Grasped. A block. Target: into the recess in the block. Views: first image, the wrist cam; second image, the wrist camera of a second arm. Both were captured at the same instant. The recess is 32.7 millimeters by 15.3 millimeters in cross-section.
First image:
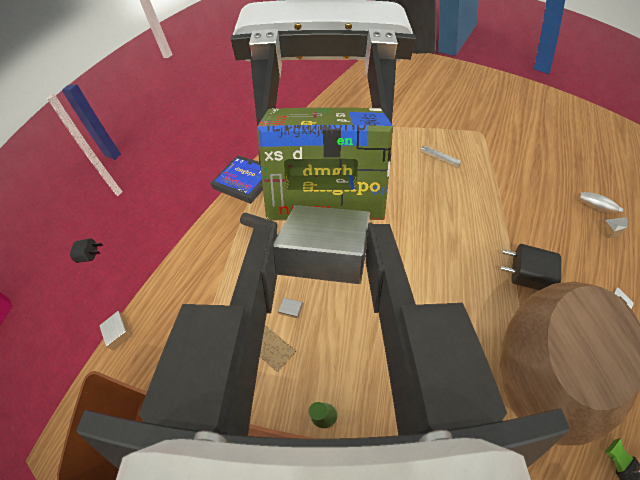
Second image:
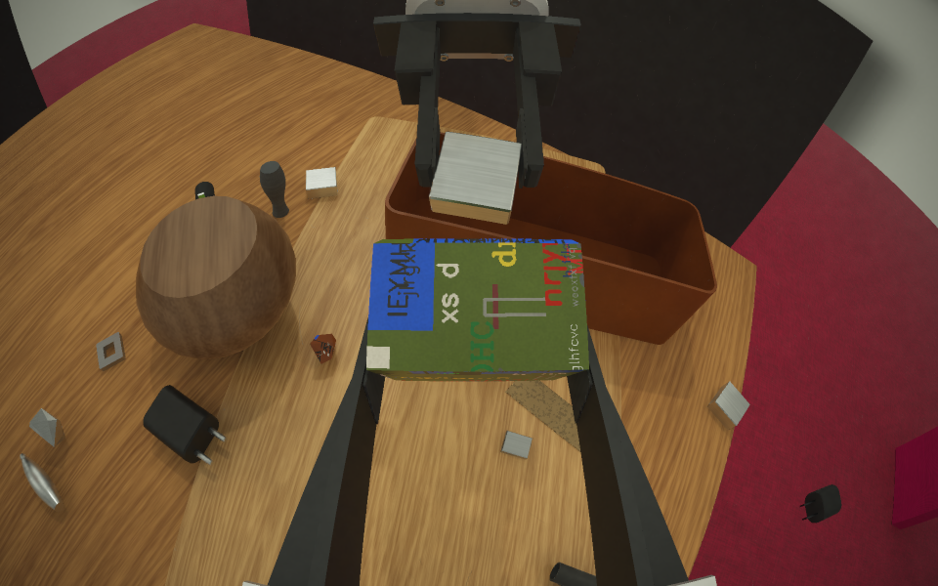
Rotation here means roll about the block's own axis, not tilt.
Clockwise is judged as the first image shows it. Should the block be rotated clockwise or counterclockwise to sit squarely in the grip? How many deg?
0°
